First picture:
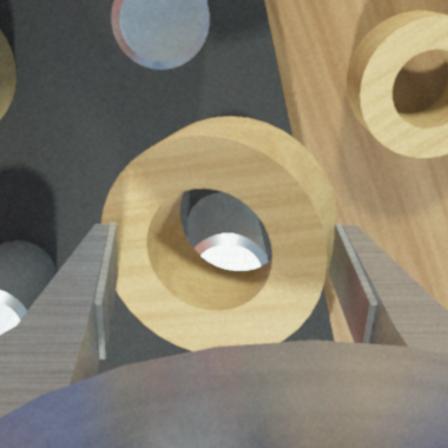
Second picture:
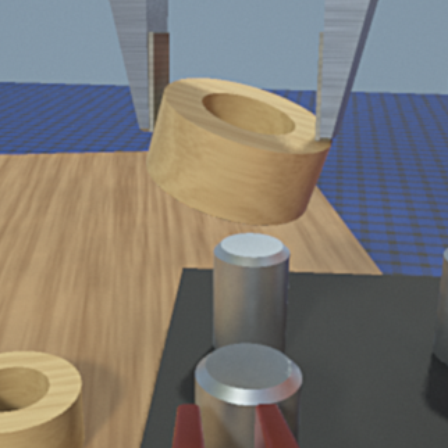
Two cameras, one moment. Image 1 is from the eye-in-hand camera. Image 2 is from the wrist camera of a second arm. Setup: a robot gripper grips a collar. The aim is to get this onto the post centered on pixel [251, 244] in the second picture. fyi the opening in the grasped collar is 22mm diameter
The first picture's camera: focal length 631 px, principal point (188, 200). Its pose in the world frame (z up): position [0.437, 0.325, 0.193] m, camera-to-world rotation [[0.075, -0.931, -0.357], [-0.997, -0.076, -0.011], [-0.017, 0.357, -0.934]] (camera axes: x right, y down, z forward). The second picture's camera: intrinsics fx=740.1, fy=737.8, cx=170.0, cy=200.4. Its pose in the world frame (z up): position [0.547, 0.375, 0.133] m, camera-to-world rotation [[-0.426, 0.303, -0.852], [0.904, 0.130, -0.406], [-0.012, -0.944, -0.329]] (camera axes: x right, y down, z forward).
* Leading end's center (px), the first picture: (233, 217)
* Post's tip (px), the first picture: (227, 276)
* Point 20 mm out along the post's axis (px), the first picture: (231, 319)
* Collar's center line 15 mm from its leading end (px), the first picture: (212, 245)
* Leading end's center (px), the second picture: (226, 181)
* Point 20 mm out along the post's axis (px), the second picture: (253, 176)
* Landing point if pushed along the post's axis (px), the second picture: (225, 284)
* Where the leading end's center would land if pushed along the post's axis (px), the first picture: (227, 173)
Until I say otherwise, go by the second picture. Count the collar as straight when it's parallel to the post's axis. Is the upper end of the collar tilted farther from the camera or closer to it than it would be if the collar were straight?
closer
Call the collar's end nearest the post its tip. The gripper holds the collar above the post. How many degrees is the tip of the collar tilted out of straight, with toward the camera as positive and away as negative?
-7°
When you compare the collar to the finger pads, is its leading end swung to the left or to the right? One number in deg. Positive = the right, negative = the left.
-19
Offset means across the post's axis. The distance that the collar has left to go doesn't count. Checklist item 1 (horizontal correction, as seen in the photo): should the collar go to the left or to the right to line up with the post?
Right
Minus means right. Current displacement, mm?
7 mm
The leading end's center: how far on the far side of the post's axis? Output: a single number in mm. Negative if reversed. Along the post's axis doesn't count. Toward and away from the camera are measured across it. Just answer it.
-26
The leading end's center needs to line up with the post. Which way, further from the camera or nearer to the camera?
Further
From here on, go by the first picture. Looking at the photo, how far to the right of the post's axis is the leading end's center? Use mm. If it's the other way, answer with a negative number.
3
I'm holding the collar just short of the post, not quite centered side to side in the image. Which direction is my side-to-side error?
Rightward.
